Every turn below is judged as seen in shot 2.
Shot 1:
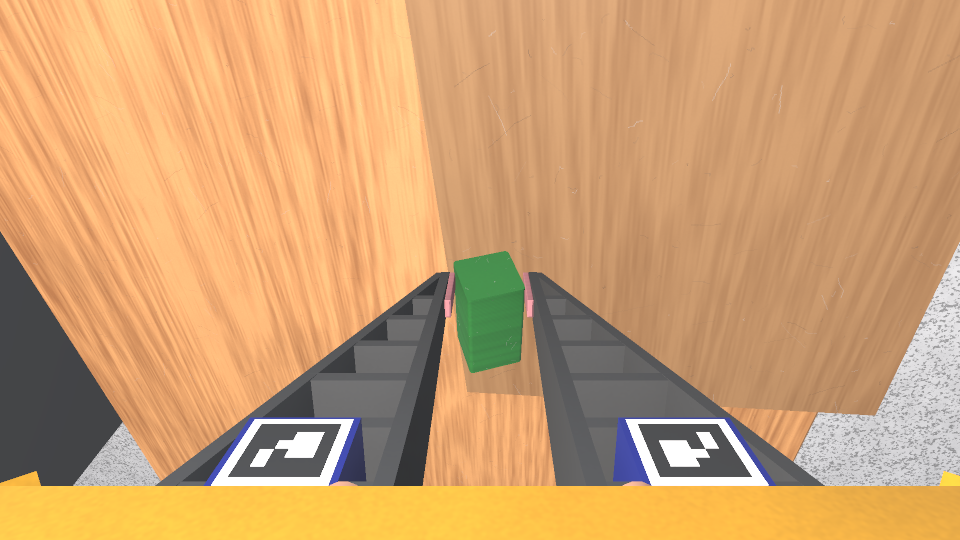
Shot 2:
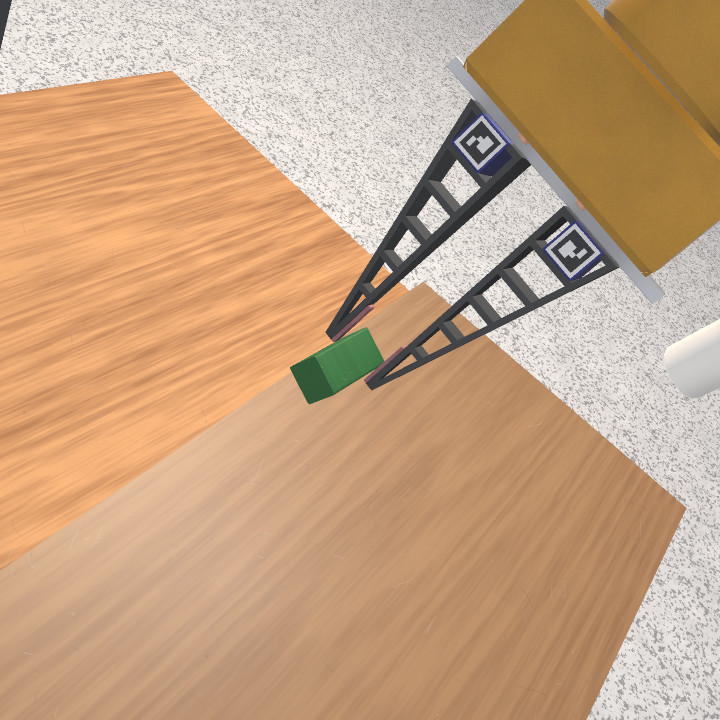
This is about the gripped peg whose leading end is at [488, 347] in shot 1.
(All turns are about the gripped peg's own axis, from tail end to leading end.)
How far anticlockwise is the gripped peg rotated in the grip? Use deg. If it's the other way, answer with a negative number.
-16.9

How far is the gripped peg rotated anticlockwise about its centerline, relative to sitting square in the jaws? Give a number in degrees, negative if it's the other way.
-16.9
